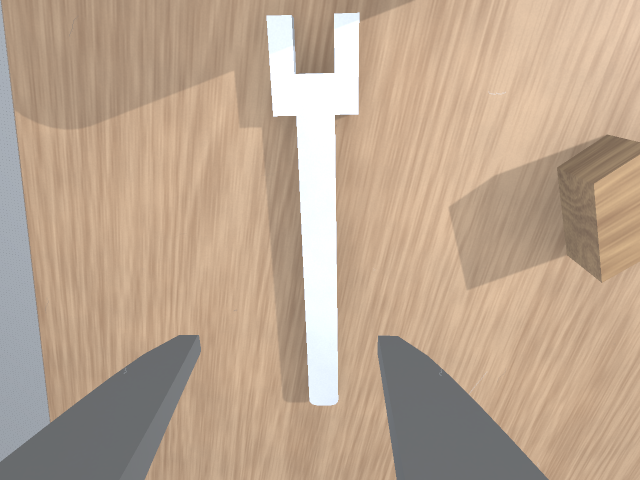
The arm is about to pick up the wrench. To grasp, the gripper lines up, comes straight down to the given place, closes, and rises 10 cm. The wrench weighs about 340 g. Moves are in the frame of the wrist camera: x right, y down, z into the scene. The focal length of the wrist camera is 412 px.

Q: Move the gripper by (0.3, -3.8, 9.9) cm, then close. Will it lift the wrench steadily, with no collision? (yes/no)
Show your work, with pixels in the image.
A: Open fingertips: (261, 221) and (357, 221)
Their height above the table: 0.3 cm
Way in: clear.
The fingers overlap it by 0.8 cm from their tips.
Width at the pads: 1.7 cm
Once gripped, the pads press on it head-on.
Weight: about 340 g
Center of mass: (319, 225), 0.2 cm horizontally from the middle of where it's gripped
The pads can hold that.
Answer: yes

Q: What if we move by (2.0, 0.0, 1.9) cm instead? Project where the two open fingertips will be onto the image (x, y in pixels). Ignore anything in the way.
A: (277, 327) and (430, 328)

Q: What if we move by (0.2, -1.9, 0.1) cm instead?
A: (209, 274) and (385, 274)

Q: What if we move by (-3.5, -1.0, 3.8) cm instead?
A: (134, 290) and (267, 290)

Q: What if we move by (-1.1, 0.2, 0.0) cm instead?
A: (162, 349) and (339, 350)
